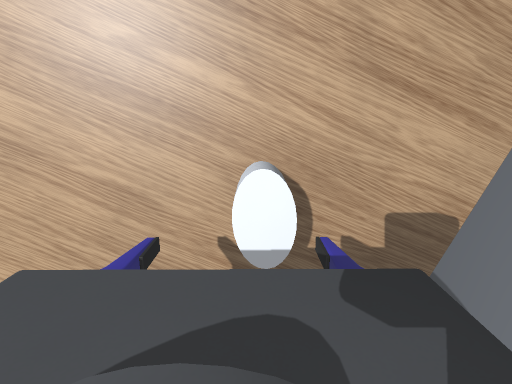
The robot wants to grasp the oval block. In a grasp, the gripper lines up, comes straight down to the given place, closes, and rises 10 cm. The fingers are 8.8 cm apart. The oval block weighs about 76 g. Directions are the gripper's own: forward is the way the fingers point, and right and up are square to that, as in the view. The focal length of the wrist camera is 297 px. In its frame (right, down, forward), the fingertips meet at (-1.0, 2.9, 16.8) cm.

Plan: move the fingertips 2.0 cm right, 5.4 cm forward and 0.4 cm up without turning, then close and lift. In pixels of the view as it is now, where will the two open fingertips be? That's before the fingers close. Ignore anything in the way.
(209, 208) and (328, 208)

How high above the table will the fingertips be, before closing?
1.2 cm

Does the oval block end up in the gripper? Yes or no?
Yes
